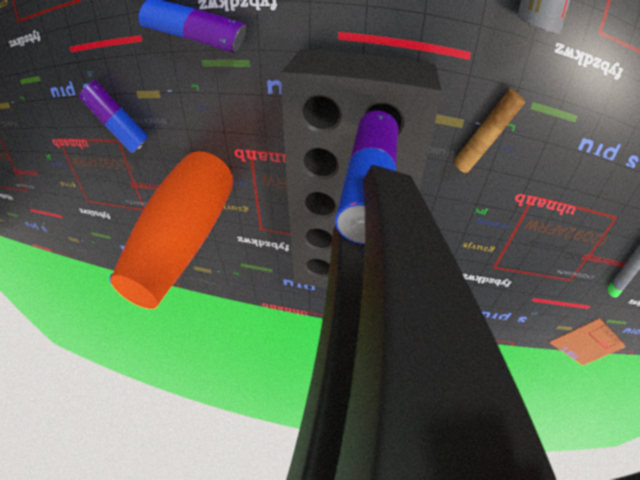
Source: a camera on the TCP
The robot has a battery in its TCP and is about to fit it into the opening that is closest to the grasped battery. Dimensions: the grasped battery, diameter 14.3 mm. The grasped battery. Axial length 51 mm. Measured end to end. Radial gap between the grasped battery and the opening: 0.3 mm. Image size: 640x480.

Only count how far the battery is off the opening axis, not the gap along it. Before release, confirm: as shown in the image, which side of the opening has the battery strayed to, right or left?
Left
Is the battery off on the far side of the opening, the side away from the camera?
No
